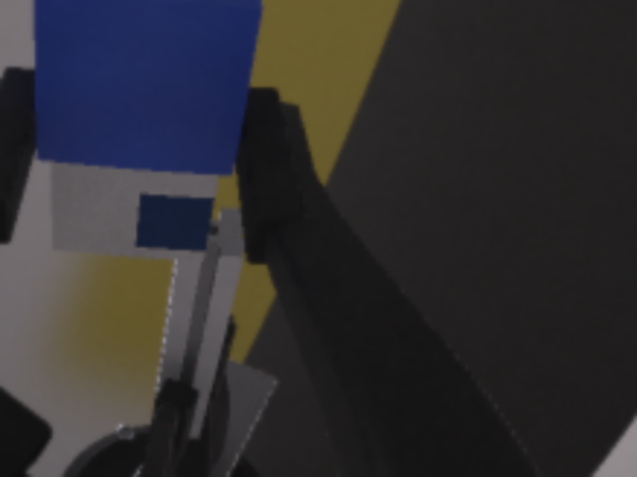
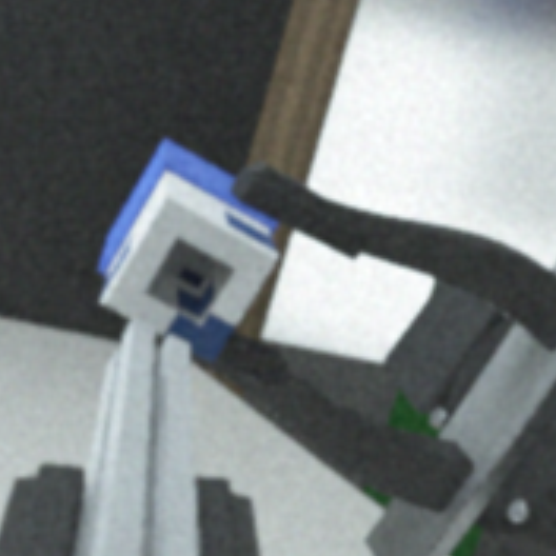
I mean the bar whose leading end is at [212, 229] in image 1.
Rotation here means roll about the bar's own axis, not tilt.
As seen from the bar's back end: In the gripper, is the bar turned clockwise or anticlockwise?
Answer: clockwise
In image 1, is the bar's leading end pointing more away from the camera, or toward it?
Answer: toward
